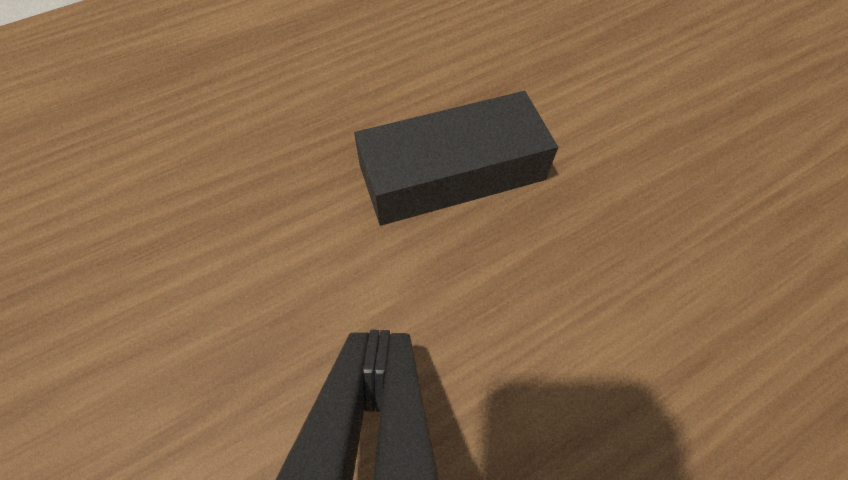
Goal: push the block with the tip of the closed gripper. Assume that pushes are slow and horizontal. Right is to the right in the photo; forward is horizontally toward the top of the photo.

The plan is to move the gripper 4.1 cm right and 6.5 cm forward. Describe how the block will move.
It slides, and turns counterclockwise by about 20° (seen from above).

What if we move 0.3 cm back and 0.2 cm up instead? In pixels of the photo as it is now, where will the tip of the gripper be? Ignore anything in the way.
(379, 359)

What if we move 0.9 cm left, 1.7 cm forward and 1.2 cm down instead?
(354, 301)
